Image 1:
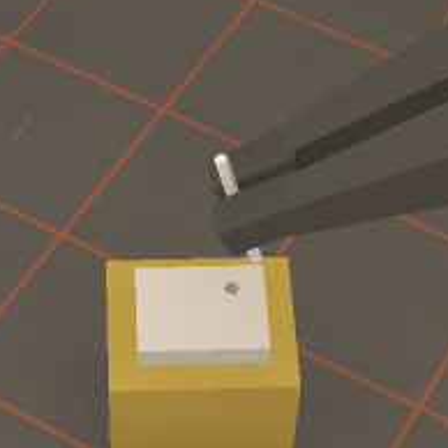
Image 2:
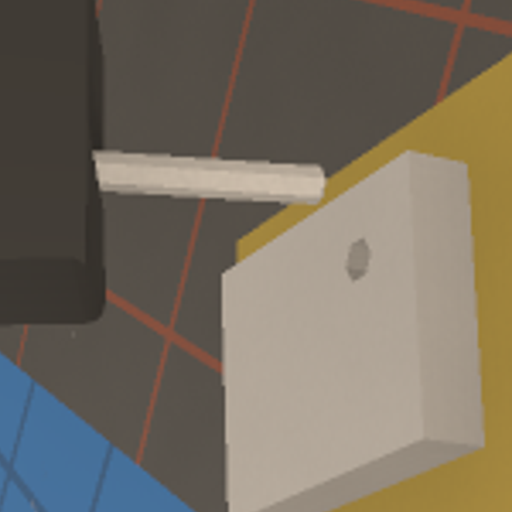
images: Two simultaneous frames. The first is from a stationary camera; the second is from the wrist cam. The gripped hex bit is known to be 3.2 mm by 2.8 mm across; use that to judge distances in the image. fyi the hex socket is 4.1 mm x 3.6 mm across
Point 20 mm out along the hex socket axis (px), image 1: (235, 239)
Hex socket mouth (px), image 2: (358, 259)

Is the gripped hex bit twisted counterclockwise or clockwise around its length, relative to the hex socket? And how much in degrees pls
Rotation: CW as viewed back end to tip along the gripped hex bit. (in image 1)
Unclear from this view: probably between 7 degrees clockwise and 31 degrees counterclockwise. A closer look or another angle would help.
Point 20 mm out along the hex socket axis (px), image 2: (159, 222)
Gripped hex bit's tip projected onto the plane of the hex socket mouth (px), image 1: (254, 276)
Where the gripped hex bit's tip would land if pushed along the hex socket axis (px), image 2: (393, 200)

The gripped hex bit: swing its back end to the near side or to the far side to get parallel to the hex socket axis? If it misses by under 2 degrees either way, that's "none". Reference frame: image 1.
Far side

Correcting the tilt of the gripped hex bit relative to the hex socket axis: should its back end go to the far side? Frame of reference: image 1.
Yes
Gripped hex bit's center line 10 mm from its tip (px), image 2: (206, 178)
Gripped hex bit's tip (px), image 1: (255, 259)

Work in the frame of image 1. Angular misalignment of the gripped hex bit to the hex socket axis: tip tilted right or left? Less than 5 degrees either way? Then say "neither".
Right

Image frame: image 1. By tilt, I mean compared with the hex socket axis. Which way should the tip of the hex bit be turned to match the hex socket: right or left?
Left

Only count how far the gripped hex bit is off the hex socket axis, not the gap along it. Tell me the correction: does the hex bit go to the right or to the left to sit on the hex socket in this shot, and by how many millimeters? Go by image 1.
To the left, 5.4 millimeters

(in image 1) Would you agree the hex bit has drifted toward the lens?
No

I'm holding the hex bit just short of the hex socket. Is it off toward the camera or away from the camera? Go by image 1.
It's off away from the camera.
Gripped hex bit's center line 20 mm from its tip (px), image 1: (239, 212)
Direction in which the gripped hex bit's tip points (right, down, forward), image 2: [0.97, 0.01, 0.25]
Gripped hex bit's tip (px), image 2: (320, 185)
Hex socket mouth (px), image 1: (232, 288)

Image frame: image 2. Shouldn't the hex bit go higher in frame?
No

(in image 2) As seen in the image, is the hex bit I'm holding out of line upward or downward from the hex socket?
upward

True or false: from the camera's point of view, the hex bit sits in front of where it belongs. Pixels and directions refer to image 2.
True

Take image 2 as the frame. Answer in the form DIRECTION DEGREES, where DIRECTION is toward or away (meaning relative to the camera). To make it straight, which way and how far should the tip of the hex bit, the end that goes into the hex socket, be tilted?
away 12
